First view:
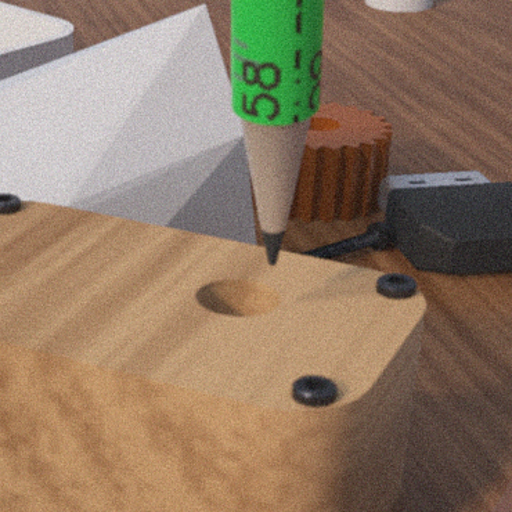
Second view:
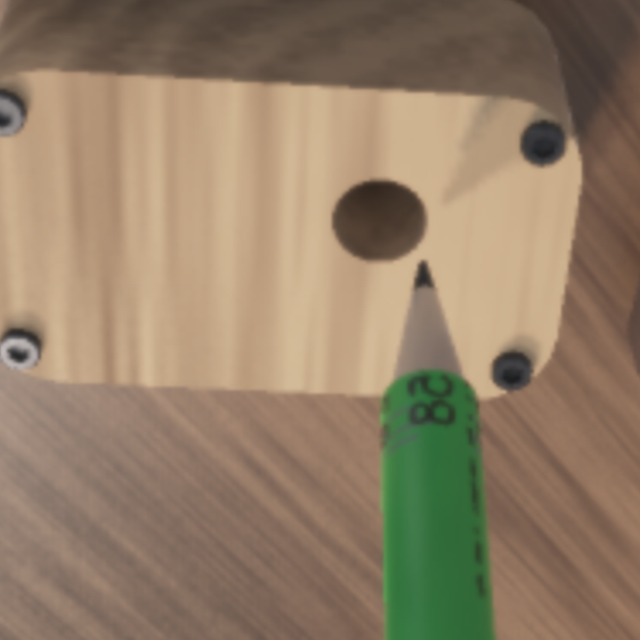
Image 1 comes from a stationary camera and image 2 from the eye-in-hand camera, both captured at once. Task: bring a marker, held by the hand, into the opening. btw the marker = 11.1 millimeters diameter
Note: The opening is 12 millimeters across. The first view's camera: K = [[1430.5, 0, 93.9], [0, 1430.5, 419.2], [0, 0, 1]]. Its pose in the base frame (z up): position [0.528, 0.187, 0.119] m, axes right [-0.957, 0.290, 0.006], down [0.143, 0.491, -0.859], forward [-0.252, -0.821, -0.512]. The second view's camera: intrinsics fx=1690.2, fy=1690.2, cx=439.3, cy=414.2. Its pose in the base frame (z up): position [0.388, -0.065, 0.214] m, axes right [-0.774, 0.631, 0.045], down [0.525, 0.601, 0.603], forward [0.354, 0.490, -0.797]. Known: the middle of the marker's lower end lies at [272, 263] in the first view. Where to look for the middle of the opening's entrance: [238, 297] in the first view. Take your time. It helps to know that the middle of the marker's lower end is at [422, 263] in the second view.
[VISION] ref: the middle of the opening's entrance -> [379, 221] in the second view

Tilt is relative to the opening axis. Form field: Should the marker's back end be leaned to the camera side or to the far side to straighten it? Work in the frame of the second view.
The back end should be leaned 10° to the camera side.
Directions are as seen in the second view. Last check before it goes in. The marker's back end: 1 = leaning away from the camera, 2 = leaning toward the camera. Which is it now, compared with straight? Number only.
1
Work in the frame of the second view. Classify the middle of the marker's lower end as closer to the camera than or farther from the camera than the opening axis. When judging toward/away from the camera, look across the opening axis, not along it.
farther
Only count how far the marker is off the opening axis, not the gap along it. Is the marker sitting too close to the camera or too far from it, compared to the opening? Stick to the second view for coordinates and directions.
Too far
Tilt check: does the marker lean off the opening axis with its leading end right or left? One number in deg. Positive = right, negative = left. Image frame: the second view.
1
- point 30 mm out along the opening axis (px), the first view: [251, 88]
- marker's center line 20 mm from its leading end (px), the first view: [275, 131]
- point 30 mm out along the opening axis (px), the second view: [384, 360]
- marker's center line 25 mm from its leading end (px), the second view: [429, 411]
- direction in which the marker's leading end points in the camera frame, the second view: [-0.04, -0.73, 0.69]
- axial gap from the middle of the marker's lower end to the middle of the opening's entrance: 6.9 mm
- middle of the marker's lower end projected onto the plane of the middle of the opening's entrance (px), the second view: [420, 234]
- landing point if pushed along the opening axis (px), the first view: [269, 309]
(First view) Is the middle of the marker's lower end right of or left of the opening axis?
right
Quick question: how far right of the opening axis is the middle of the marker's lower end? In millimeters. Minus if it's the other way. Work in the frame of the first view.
4.4
